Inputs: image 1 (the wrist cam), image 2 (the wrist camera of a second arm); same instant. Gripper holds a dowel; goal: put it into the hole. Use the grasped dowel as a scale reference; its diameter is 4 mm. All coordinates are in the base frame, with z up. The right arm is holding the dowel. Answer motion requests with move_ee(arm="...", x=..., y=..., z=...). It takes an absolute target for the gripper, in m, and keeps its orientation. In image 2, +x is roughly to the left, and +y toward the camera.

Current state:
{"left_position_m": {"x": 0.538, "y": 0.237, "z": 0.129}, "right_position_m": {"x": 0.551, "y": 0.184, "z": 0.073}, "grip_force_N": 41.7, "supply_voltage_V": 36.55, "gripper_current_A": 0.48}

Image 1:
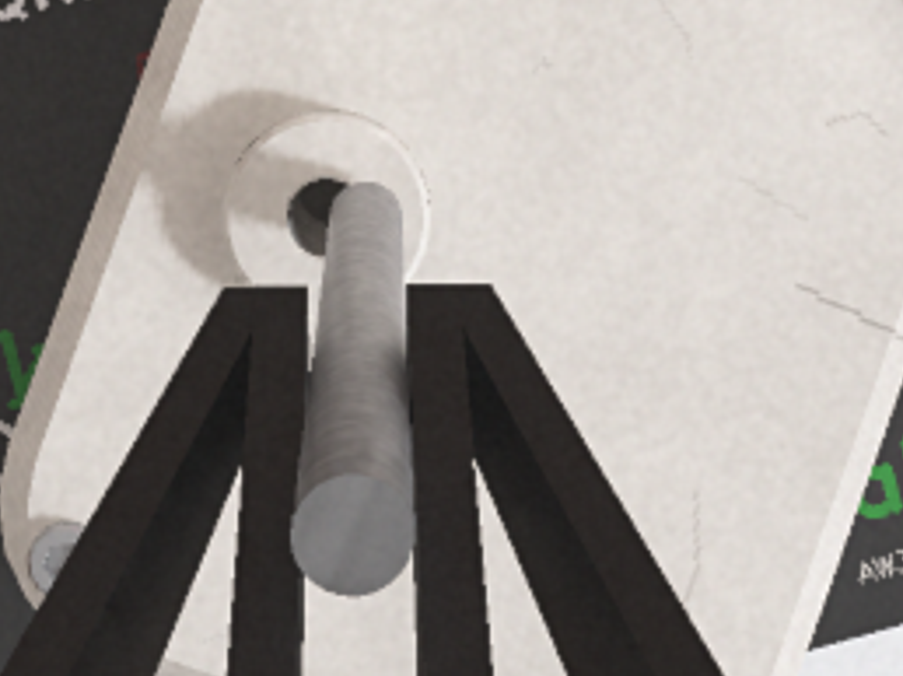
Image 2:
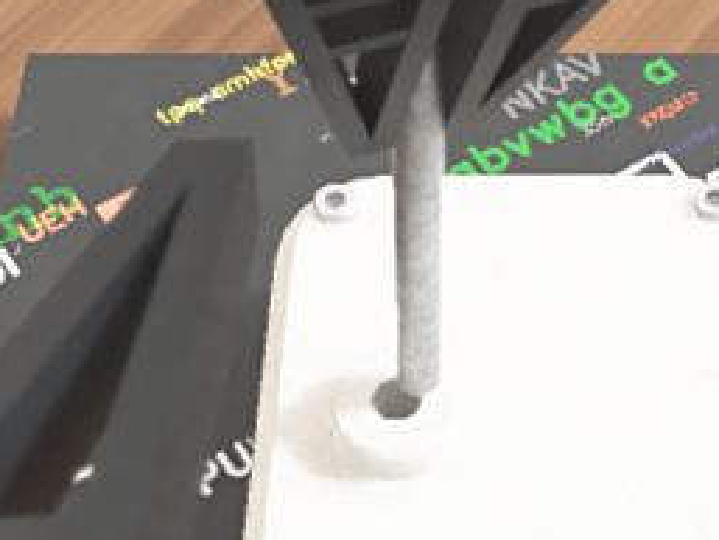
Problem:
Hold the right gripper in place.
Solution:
move_ee(arm="right", x=0.551, y=0.184, z=0.073)
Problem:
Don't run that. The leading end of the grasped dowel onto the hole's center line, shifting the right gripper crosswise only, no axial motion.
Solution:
move_ee(arm="right", x=0.553, y=0.185, z=0.073)
